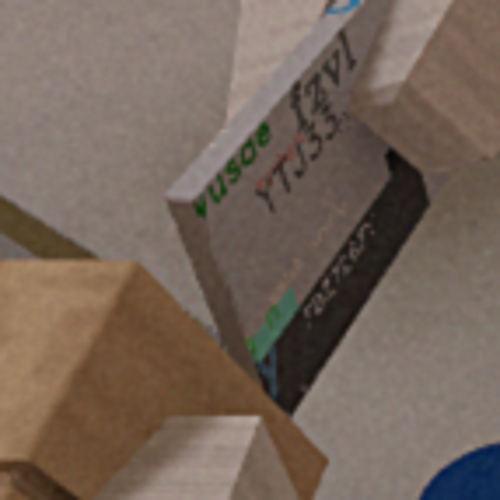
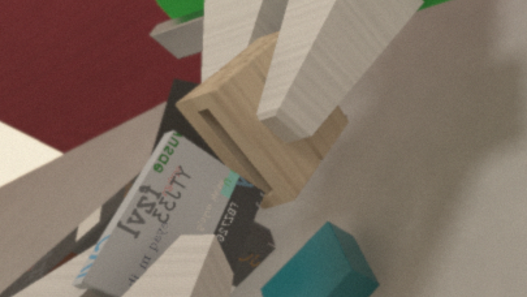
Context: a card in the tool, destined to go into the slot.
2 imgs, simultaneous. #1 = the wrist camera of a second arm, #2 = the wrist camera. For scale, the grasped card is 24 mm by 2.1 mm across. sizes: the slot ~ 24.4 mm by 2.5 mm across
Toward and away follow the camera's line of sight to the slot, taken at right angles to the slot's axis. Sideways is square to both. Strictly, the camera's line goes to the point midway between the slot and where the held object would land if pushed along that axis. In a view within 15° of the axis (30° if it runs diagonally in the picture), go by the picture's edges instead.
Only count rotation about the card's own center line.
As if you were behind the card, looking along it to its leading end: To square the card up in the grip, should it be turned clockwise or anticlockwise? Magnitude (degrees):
Clockwise, 23 degrees

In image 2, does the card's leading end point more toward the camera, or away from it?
Away

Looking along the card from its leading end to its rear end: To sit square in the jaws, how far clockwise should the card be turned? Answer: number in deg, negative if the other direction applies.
-23

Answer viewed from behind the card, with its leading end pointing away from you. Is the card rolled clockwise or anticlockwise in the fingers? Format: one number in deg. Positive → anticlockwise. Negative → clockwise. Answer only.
23

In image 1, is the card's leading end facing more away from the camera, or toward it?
Toward

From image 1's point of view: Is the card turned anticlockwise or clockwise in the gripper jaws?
Clockwise
